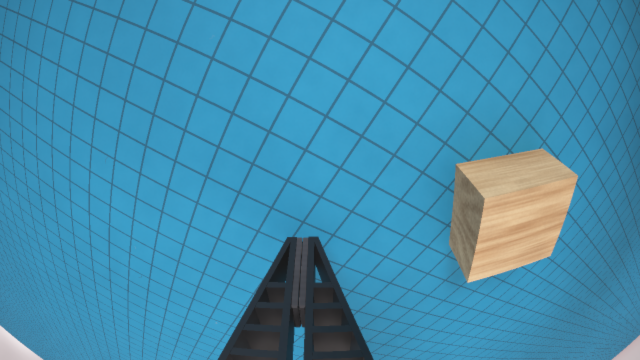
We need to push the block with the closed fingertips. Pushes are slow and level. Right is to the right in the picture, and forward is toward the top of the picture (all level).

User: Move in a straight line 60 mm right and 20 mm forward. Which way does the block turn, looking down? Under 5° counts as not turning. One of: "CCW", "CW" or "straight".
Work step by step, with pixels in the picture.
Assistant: The push goes from (303, 248) to (478, 197).
In the picture, it goes mostly right.
The center of mass is at (510, 214). Projected to the push's height, it's at (506, 209).
The push's line passes above the center of mass.
Pushing right, above the center of mass, turns it clockwise.
Answer: CW
